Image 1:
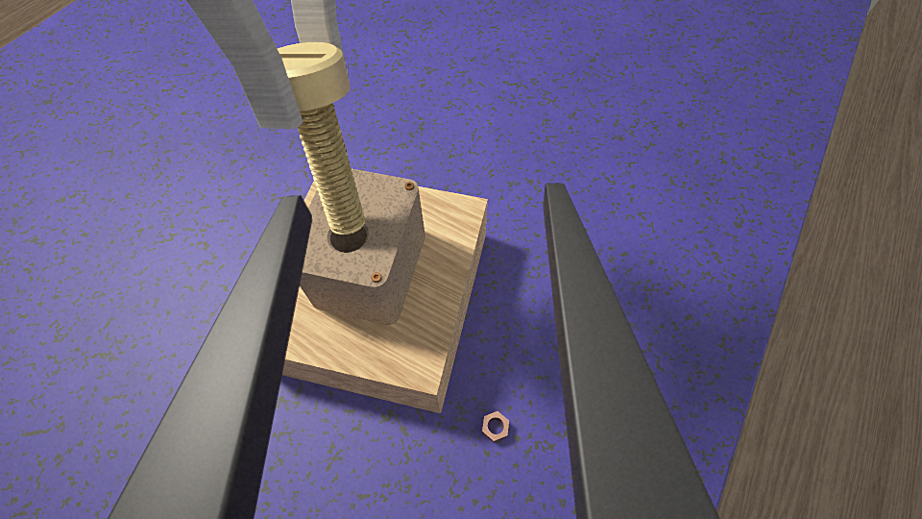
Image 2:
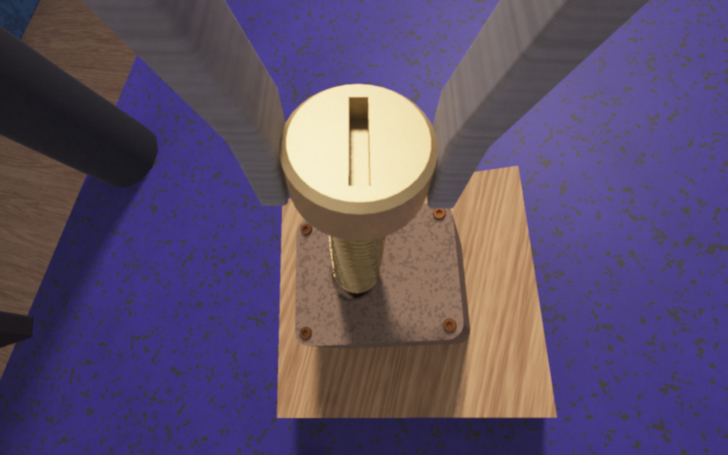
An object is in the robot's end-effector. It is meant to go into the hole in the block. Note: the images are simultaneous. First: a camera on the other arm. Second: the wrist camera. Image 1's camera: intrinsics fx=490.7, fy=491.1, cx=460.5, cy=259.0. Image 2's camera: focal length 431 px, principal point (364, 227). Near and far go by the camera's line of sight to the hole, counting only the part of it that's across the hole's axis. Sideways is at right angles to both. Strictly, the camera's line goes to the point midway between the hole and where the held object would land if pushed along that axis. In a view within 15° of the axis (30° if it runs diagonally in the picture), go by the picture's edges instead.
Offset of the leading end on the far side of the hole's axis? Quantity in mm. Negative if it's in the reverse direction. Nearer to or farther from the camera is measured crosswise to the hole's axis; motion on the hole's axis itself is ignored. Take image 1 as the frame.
3.0

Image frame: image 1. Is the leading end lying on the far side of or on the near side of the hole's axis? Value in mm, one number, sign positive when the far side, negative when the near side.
3.0

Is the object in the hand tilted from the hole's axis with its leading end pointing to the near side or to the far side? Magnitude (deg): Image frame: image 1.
19° to the near side

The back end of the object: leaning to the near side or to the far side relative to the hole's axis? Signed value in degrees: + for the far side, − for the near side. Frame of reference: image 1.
19
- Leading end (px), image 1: (347, 224)
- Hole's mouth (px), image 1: (347, 235)
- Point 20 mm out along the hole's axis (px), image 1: (339, 215)
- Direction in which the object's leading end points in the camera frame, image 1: [0.09, 0.74, 0.66]
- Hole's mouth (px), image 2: (352, 274)
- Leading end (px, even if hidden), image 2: (356, 271)
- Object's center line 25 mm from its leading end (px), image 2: (357, 248)
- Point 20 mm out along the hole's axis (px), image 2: (337, 265)
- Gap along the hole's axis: 5.8 mm
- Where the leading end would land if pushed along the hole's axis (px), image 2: (360, 274)
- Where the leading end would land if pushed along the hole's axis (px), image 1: (350, 230)
